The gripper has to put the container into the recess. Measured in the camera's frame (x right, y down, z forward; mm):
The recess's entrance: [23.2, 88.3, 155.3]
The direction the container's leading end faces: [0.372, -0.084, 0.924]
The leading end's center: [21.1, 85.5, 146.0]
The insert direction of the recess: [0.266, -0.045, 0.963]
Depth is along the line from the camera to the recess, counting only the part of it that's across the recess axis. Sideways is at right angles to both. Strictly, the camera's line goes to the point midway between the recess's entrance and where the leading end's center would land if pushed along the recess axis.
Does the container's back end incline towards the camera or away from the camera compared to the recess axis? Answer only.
away
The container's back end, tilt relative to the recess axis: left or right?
left
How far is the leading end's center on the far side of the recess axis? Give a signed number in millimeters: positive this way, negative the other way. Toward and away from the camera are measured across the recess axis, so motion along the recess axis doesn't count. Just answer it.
-3.2
